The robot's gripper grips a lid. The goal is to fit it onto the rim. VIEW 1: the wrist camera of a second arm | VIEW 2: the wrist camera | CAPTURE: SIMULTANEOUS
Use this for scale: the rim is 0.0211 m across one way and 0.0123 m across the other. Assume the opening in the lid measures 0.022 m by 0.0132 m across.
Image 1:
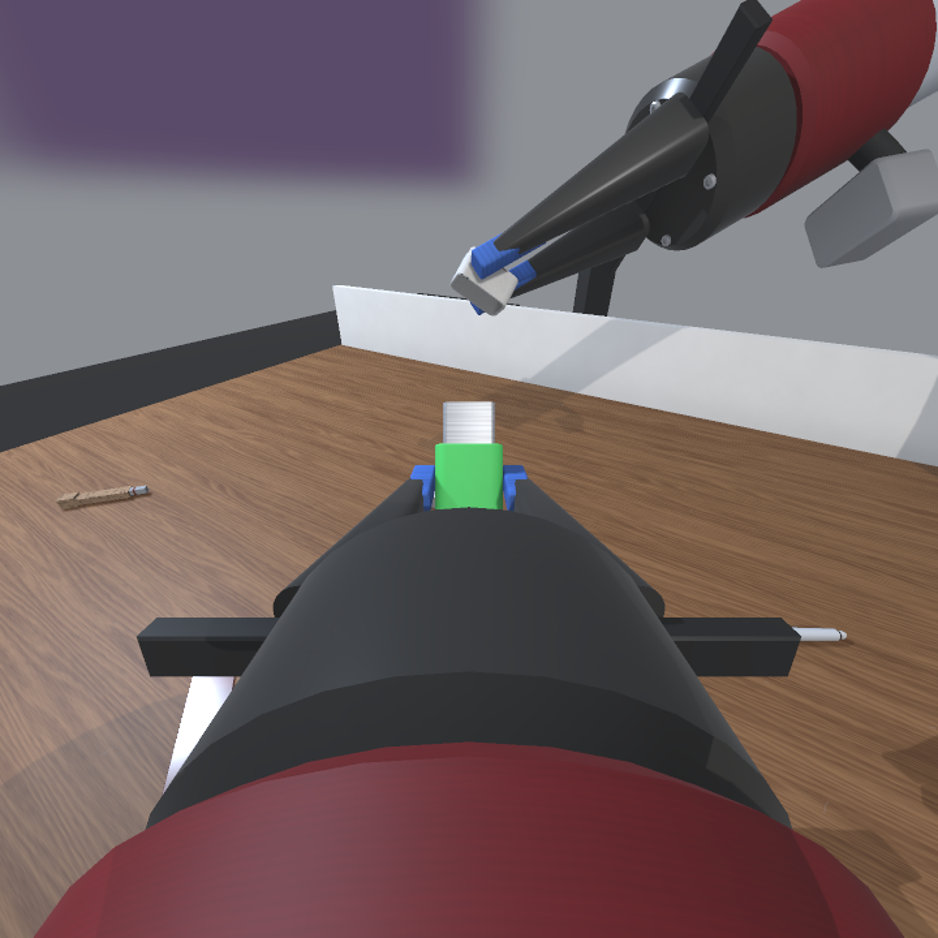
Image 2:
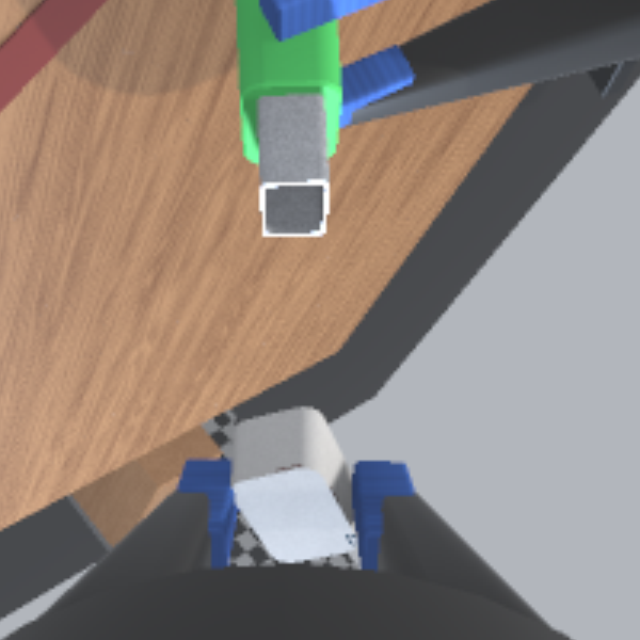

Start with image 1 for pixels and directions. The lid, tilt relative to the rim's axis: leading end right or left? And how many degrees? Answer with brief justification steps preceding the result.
Leading end at [477, 296]
10 mm back along its center line: [487, 276]
If it were straight, that would be at [477, 273]
The difference has a component of 10.3 px right
At about 2.32 px/mm, that's 10.3 / 2.32 = 4.4 mm
Its tail end leans asin(4.4 / 10) = 26° that way, so its leading end points left
Answer: left, 26°
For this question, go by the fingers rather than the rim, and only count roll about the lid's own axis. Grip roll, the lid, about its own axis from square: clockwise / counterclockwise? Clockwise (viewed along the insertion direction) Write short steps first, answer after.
Across its leading end, its midline runs from [453, 279] to [500, 312]
Square in the fingers, that would run from [451, 284] to [502, 308]
So it's rolled about 21° counterclockwise
Answer: counterclockwise
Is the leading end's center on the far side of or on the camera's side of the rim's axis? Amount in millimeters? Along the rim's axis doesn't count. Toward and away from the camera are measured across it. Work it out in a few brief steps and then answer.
Image 1: leading end at [477, 296], rim at [468, 405]
Image 2: leading end at [296, 457], rim at [294, 210]
Let g be the gap along the axis, d the offset away from image 1's camera, and s the offset to the right in image 1
s ≈ 3.5 mm
In image 1 it looks 46.3 mm out along the axis: 0.98 g - 0.21 d = 46.3
In image 2 it looks -1.8 mm across the axis (right is positive): -1.0 d + 0.05 s = -1.8
Solving: g = 47.7 mm, d = 2.0 mm
Answer: far side, 2.0 mm
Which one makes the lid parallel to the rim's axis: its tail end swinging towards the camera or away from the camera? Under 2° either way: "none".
towards
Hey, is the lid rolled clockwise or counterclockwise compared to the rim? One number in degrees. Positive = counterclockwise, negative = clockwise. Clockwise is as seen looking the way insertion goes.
21
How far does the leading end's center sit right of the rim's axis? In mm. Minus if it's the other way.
3.5
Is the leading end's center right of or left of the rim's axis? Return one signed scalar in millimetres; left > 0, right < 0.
-3.5
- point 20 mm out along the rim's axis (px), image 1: [468, 358]
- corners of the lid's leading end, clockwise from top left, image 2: [227, 422], [316, 401], [360, 488], [279, 505]
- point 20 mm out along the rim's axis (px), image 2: [299, 312]
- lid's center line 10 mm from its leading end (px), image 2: [296, 503]
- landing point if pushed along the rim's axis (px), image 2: [284, 201]
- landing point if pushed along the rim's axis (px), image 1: [477, 406]
